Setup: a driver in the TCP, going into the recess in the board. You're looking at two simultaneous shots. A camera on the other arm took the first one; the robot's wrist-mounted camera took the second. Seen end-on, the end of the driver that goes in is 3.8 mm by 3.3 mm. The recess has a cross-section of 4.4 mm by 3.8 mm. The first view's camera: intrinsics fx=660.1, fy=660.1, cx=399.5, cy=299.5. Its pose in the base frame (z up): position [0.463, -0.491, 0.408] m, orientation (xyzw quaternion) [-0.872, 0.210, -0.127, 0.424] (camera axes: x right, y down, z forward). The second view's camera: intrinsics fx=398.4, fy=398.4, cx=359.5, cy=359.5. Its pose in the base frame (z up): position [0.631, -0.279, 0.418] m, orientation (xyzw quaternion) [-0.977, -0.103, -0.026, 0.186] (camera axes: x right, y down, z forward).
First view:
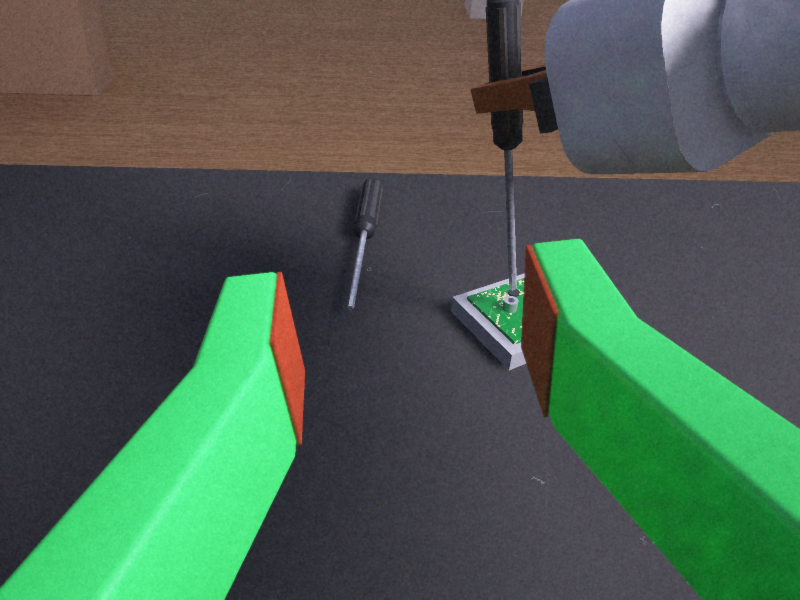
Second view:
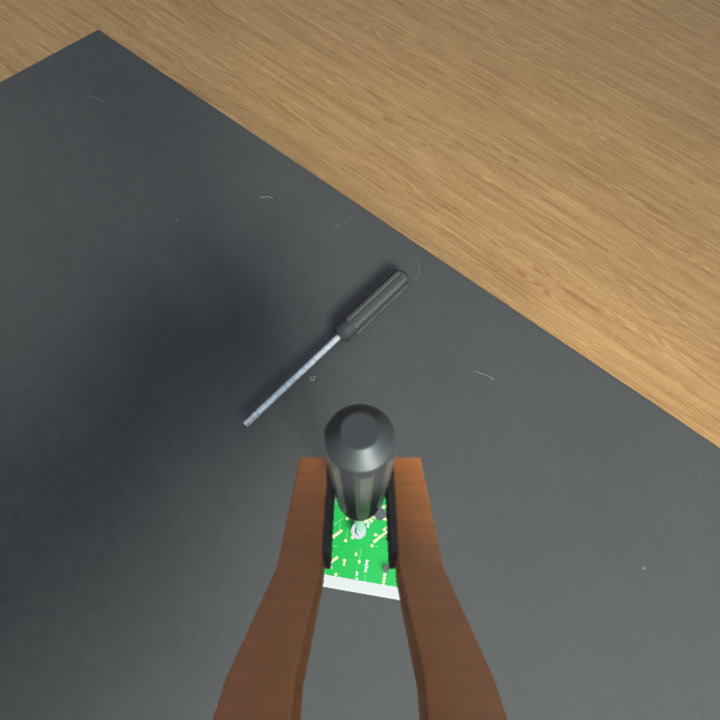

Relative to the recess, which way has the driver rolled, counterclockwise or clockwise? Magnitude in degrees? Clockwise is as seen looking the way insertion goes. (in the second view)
Hard to tell from this view: somewhere between 3° counterclockwise and 34° counterclockwise. I'd look again from closer, or from another side.

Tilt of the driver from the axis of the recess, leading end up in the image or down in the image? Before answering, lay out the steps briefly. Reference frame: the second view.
Leading end at (359, 531)
50 mm back along its center line: (359, 514)
If it were straight, that would be at (372, 536)
The difference has a component of 22.5 px up in the image
At about 2.91 px/mm, that's 22.5 / 2.91 = 7.7 mm
Its back end leans asin(7.7 / 50) = 9° that way, so its leading end points down in the image
Answer: down

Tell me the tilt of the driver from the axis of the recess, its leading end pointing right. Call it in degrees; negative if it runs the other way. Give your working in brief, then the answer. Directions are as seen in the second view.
Leading end at (359, 531)
50 mm back along its center line: (359, 514)
If it were straight, that would be at (372, 536)
The difference has a component of 11.8 px left
At about 2.68 px/mm, that's 11.8 / 2.68 = 4.4 mm
Its back end leans asin(4.4 / 50) = 5° that way, so its leading end points right
Answer: +5
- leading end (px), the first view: (513, 288)
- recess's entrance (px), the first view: (511, 300)
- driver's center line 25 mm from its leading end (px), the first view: (511, 246)
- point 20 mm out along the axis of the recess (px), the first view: (517, 268)
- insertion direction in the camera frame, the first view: [-0.04, 0.79, 0.61]
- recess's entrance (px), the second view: (358, 530)
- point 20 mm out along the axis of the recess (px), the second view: (362, 532)
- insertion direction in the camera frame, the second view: [-0.09, 0.36, 0.93]
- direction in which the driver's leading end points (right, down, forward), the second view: [0.00, 0.50, 0.87]
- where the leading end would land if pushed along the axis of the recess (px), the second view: (358, 530)
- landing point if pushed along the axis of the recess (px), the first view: (511, 299)

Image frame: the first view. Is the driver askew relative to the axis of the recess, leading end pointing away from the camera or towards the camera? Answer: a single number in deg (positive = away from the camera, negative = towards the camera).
-1

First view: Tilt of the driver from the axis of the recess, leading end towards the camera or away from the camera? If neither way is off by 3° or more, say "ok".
ok
